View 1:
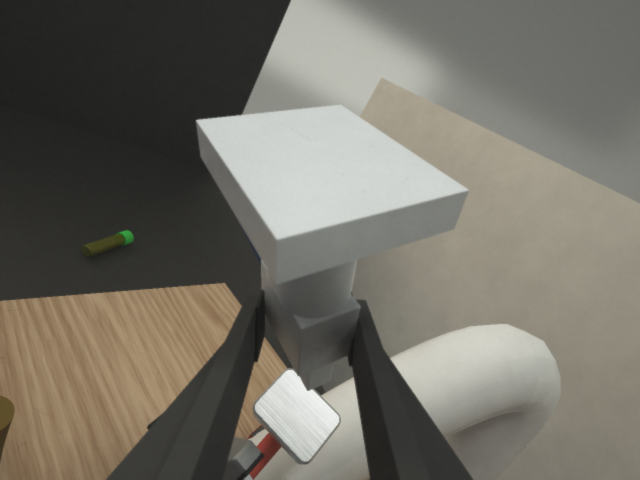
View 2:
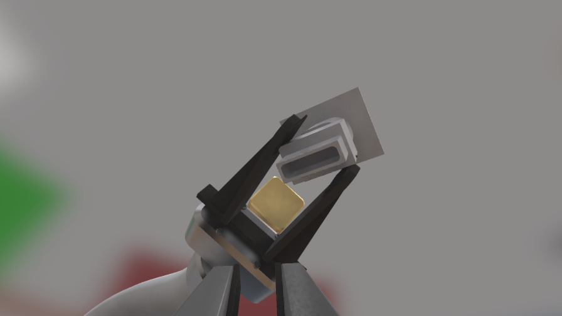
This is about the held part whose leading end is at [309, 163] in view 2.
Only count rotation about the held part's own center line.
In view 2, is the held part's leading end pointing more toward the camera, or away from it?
Toward
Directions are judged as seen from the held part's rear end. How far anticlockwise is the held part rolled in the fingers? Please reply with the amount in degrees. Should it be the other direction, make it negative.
+29
